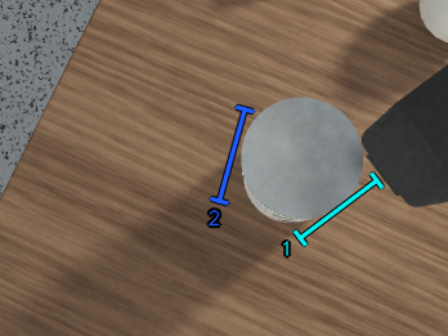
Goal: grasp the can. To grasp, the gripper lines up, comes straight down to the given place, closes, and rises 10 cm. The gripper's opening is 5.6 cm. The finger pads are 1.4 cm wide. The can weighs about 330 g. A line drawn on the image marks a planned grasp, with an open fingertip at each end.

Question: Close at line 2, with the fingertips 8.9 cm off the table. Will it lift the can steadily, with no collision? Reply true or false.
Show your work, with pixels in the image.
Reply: Open fingertips: [219, 201] and [244, 109]
Way in: clear.
The fingers overlap it by 3.3 cm from their tips.
They meet a corner or a slope.
That's too steep for friction to hold.
Answer: false
